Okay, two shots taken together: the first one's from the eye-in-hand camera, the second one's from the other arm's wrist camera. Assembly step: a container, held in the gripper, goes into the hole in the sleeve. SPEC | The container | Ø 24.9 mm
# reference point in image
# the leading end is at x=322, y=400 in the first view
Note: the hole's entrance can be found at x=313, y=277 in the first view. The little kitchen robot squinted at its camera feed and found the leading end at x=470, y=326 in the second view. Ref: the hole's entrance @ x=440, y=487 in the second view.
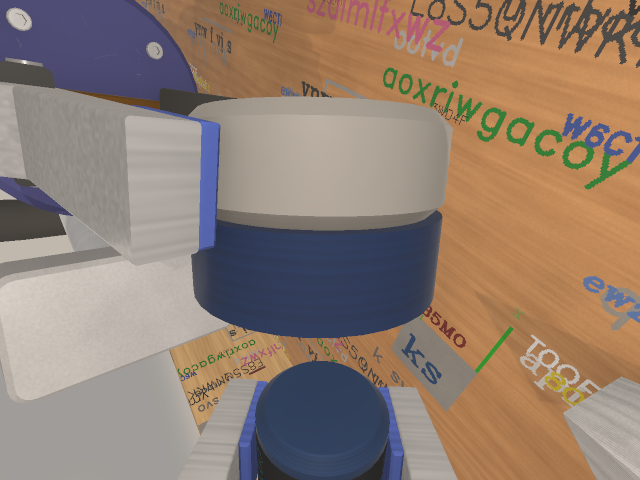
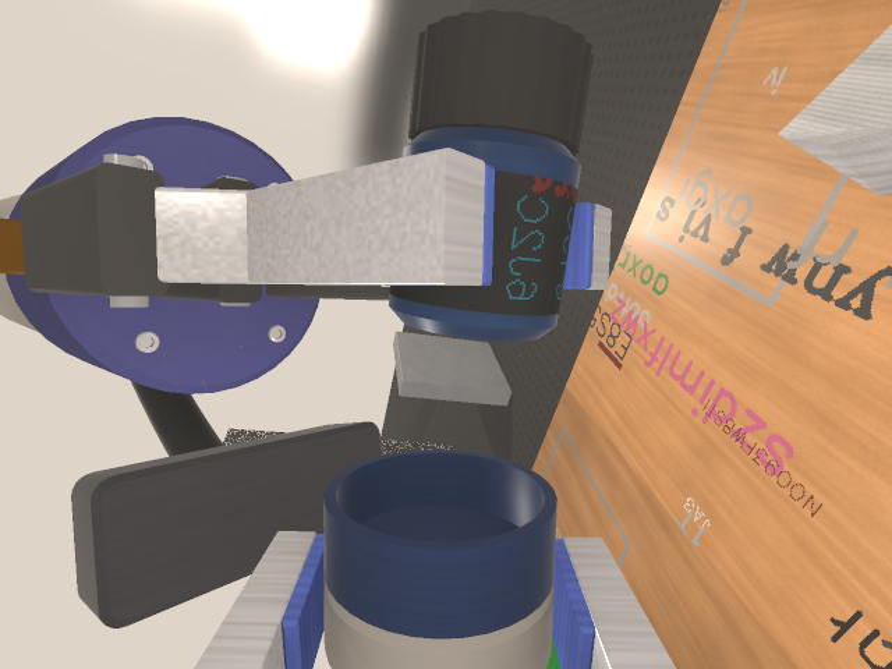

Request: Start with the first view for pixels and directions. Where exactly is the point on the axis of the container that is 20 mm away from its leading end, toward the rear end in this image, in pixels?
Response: x=319, y=473
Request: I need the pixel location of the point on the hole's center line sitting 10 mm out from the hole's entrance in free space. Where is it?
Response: x=312, y=335
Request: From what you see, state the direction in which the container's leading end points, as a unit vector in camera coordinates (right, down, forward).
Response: [0.03, -0.93, -0.37]
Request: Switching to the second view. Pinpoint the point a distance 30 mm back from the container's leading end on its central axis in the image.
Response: x=496, y=114
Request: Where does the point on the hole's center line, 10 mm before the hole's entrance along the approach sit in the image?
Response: x=441, y=425
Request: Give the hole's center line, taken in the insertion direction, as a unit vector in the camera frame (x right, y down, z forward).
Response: [-0.02, 1.00, 0.08]
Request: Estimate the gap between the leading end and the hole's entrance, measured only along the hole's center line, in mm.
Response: 25 mm
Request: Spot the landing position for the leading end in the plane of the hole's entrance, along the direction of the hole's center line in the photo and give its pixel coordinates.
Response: x=466, y=490
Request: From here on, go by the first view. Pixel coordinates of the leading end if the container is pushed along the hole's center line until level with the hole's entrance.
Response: x=326, y=270
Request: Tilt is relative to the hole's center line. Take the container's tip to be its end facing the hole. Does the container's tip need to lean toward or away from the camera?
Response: It needs to lean away from the camera.
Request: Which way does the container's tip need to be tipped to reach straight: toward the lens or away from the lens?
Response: Away from the lens, by 8°.
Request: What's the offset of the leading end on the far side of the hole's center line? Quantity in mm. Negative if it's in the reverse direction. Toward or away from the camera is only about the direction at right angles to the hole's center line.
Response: 4
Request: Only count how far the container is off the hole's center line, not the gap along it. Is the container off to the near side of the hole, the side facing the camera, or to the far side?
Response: far
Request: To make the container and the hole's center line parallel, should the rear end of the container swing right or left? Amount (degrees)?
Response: right, 1 degree
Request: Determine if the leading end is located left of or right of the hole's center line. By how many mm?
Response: right, 2 mm
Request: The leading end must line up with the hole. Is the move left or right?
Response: left
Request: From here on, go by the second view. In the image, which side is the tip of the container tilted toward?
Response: Left
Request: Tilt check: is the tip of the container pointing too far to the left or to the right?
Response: left
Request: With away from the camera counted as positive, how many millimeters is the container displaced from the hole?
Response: -1 mm
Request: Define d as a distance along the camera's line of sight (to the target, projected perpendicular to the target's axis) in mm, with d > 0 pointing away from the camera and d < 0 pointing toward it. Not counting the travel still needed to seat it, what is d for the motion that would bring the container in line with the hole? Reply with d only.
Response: 1
